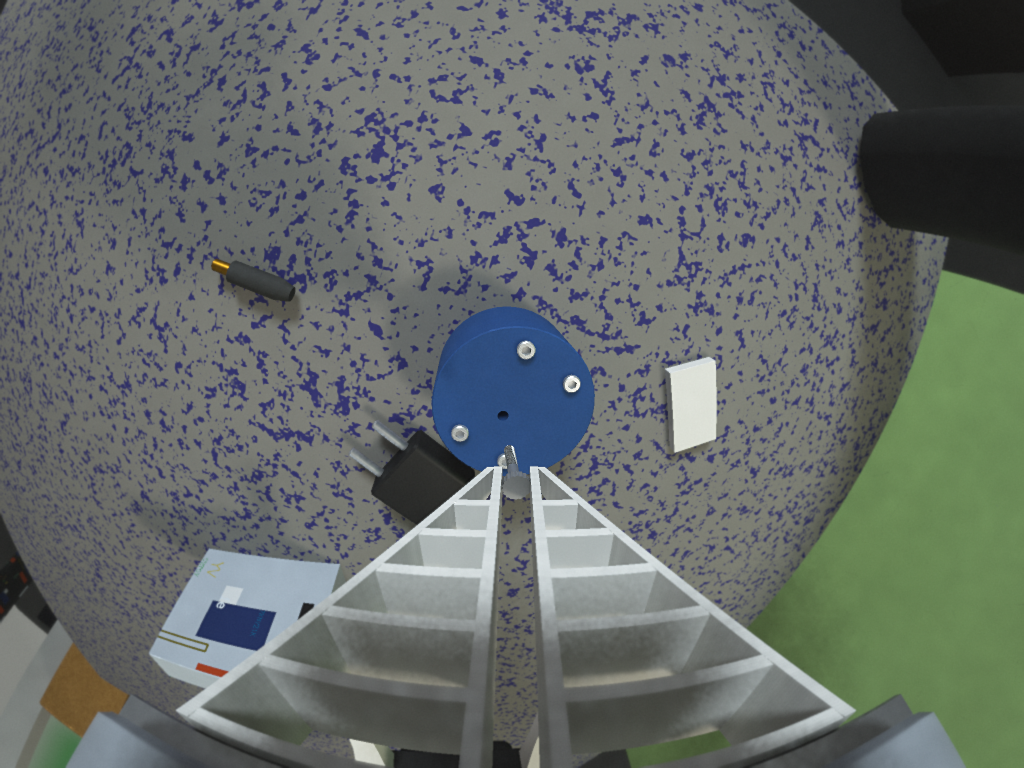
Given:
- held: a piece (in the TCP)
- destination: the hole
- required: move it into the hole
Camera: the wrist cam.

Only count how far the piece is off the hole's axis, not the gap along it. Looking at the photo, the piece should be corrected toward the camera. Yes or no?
No
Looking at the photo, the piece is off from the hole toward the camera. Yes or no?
Yes
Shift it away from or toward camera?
Away
